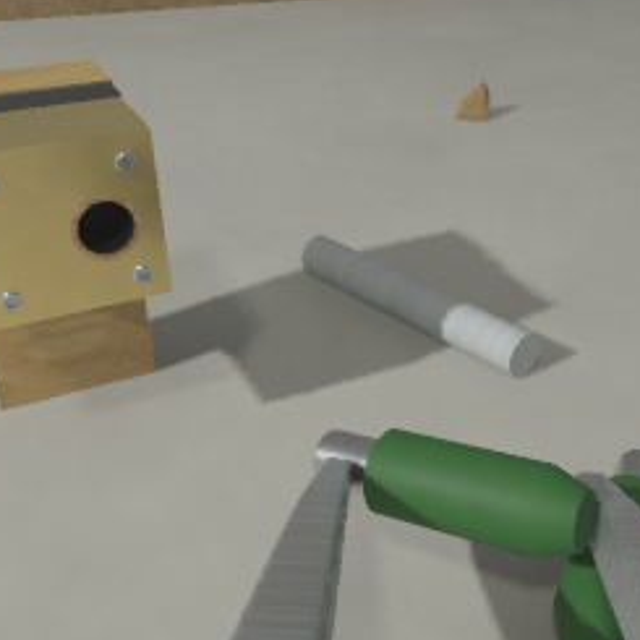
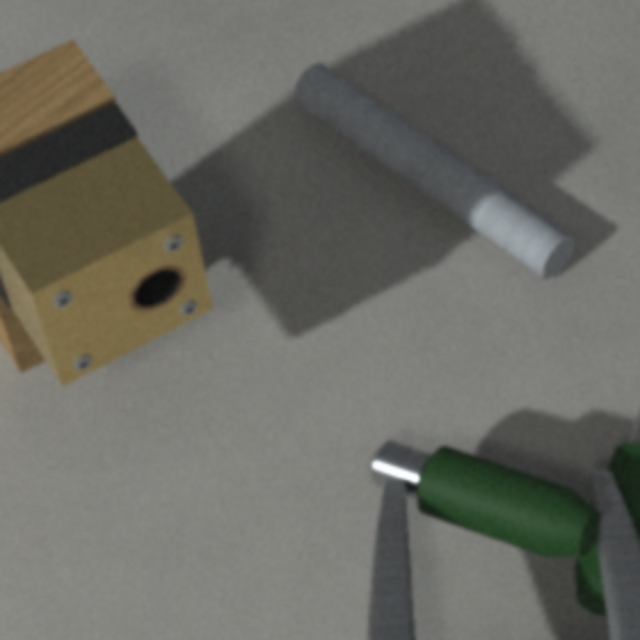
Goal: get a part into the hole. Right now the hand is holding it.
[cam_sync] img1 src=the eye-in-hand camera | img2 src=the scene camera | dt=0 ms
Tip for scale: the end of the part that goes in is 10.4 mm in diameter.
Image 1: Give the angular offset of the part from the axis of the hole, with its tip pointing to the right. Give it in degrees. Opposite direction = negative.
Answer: -30
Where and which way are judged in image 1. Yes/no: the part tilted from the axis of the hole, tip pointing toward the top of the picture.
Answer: no
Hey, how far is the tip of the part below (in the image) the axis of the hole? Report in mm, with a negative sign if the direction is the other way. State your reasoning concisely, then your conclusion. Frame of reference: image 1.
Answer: Tip at [324, 455], hole at [106, 228]
Gap along the axis ≈ 42.2 mm
Pushed straight in, it lands at [247, 350]
Its miss has a component of 149.3 px toward the bottom of the picture
Scale that way ≈ 4.33 px/mm
Offset = 149.3 / 4.33 = 34.5 mm
Answer: +34.5
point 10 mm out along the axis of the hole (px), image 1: [118, 247]
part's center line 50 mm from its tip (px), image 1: [579, 520]
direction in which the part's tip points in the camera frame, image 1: [-0.83, -0.13, 0.54]
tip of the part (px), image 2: [378, 460]
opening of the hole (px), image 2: [157, 288]
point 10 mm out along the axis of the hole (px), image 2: [180, 321]
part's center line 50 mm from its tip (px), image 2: [585, 532]
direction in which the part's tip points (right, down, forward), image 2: [-0.89, -0.28, 0.36]
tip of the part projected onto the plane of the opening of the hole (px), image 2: [280, 325]
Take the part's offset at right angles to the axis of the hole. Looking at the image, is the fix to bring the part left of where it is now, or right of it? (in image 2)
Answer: The fix is to bring it left.
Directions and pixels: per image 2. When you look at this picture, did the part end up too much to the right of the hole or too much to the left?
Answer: right
